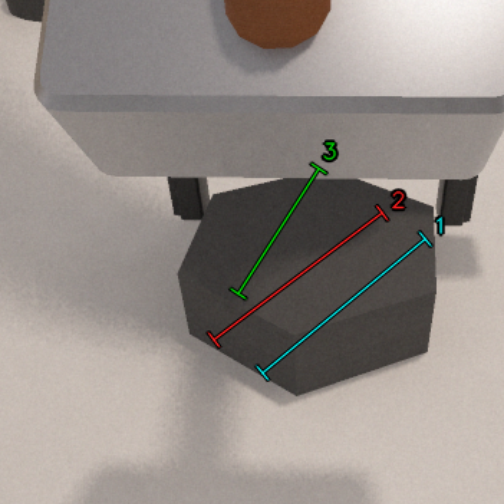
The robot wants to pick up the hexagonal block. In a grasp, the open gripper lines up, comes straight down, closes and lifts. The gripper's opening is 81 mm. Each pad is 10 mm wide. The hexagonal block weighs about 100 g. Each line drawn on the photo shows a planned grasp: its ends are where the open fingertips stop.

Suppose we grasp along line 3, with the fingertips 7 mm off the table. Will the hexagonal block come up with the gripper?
No
